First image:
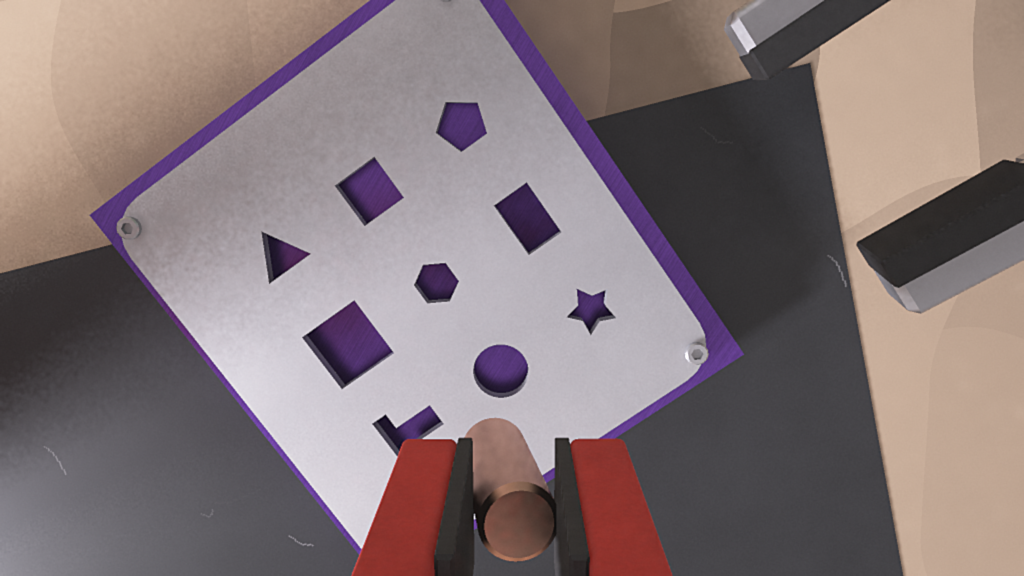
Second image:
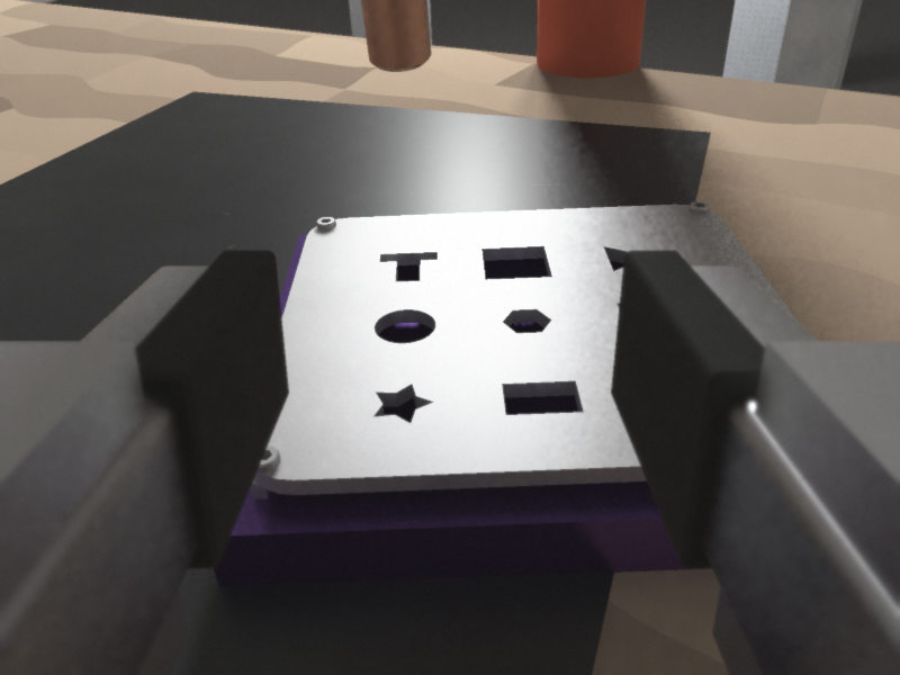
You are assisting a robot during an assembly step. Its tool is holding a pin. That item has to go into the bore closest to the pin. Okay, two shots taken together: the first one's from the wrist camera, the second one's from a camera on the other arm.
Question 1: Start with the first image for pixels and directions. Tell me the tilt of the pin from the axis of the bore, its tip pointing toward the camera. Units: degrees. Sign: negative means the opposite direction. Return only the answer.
-4
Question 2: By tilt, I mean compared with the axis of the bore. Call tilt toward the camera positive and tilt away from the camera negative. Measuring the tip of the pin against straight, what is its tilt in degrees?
-4°
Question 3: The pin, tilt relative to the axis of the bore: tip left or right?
left
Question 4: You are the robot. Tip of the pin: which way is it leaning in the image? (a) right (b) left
b
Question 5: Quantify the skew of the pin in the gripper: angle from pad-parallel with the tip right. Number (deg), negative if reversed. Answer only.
-8
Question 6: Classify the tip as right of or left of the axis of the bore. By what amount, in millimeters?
0 mm
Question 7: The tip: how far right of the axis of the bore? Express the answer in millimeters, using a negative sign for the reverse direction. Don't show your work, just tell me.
0
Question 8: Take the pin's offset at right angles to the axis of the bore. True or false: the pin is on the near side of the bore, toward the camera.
True
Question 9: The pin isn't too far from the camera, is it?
No, it isn't.
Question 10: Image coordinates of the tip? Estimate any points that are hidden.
(493, 447)
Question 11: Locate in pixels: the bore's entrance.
(500, 371)
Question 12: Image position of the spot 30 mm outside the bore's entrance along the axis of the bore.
(498, 406)
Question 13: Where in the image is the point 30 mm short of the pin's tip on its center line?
(514, 509)
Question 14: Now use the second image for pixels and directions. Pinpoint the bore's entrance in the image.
(405, 325)
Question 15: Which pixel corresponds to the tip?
(400, 60)
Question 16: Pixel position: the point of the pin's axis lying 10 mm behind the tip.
(395, 10)
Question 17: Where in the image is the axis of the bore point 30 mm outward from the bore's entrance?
(396, 219)
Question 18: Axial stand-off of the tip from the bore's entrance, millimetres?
67 mm
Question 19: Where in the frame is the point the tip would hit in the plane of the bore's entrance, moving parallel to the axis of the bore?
(419, 330)
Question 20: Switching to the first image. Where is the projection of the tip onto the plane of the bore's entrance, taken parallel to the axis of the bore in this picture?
(500, 355)
